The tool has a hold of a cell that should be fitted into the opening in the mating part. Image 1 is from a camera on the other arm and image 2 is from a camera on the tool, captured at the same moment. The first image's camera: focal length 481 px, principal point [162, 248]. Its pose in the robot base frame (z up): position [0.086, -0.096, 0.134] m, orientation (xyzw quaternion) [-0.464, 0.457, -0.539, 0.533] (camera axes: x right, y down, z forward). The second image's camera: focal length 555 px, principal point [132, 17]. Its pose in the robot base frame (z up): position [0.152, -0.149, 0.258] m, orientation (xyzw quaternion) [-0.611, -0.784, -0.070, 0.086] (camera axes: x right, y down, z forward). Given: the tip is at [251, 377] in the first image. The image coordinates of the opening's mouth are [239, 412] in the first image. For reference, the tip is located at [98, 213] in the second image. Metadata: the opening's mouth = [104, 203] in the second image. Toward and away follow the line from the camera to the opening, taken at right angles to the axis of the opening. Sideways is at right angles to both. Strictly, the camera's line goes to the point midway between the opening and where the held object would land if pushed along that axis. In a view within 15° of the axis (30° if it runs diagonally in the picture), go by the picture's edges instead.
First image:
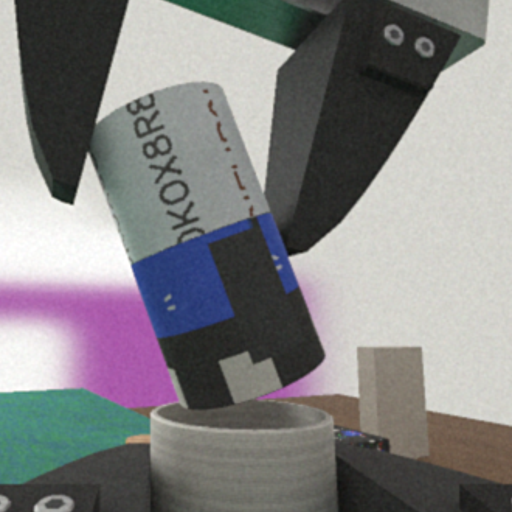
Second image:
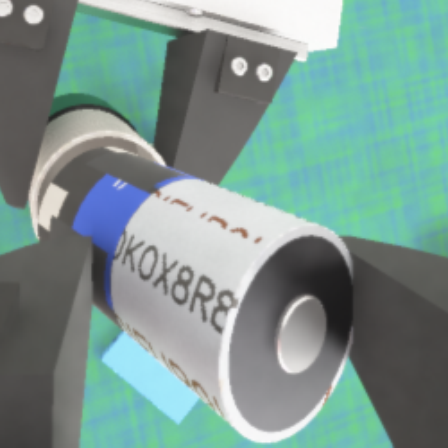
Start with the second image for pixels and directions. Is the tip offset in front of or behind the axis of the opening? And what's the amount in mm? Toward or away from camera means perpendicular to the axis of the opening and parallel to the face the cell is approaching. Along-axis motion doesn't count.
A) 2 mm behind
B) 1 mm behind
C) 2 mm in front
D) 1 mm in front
C

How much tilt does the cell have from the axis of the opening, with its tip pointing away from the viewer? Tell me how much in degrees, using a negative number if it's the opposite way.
-10

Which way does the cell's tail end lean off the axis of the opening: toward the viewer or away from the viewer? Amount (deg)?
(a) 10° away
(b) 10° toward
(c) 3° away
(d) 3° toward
a

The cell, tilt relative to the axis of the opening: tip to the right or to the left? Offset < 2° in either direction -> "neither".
Left

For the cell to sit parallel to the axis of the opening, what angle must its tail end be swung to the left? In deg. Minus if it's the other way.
19

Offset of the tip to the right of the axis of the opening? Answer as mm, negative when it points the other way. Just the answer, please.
-3

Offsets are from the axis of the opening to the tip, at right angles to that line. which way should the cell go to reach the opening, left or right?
right

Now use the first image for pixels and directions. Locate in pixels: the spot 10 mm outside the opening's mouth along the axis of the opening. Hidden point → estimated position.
[238, 364]

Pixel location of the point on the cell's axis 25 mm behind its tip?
[211, 269]

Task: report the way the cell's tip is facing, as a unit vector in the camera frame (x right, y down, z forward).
[0.35, 0.94, -0.06]

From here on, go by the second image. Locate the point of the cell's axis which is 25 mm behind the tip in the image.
[159, 249]

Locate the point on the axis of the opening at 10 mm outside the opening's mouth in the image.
[112, 217]

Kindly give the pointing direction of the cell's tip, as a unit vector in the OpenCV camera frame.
[-0.57, -0.01, 0.82]

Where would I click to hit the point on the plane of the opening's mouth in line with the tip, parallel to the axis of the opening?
[93, 203]

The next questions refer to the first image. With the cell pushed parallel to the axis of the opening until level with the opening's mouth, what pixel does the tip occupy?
[252, 411]

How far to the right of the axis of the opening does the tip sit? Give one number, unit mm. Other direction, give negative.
3
